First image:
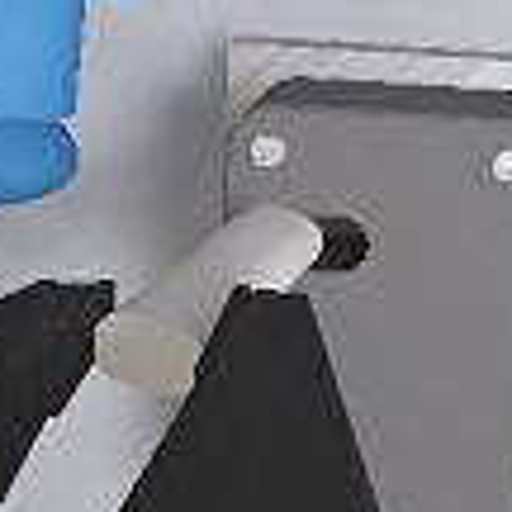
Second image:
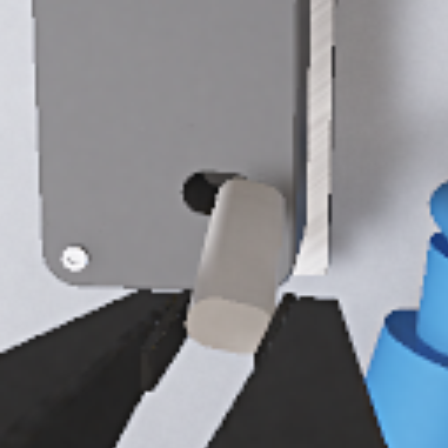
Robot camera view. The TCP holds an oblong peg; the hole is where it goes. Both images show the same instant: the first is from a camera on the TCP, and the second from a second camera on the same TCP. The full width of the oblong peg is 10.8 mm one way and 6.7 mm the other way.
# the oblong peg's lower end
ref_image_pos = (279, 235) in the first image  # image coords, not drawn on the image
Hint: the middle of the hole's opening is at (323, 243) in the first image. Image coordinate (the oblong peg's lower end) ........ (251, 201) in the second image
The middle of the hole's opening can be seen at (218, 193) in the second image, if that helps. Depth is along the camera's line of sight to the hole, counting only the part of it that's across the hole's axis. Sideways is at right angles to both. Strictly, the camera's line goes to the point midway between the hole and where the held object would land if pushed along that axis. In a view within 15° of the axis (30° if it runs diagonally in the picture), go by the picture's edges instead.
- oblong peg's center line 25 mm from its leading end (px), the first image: (226, 283)
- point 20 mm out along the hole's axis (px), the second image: (198, 227)
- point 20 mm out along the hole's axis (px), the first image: (298, 289)
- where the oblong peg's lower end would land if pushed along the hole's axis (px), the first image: (280, 234)

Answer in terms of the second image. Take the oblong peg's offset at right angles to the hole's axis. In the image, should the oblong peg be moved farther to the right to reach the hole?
No
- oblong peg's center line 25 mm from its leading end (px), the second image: (242, 252)
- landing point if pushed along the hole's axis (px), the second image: (251, 200)

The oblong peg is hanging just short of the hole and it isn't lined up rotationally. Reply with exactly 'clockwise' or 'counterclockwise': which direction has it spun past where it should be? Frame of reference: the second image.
clockwise

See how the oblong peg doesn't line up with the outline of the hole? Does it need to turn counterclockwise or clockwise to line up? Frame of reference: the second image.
counterclockwise

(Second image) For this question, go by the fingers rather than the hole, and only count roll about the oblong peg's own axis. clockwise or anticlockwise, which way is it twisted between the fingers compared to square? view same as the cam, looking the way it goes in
clockwise

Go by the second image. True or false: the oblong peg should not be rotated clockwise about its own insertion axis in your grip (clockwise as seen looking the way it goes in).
True

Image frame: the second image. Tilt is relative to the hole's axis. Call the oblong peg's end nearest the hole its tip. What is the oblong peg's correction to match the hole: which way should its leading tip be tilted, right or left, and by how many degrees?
Right, 5 degrees
